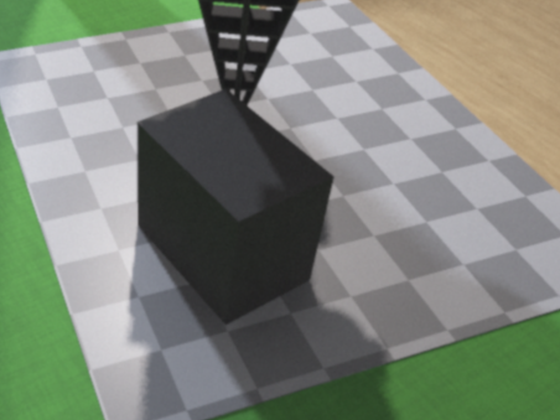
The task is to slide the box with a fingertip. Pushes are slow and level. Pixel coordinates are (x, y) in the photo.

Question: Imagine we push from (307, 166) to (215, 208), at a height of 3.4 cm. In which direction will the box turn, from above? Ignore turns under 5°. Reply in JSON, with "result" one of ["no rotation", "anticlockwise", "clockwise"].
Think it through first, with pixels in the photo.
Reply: In the photo, it goes mostly left.
The center of mass is at (226, 203).
The push's line passes through the center of mass.
Pushing left, through the center of mass, slides it with almost no turn.
Answer: {"result": "no rotation"}
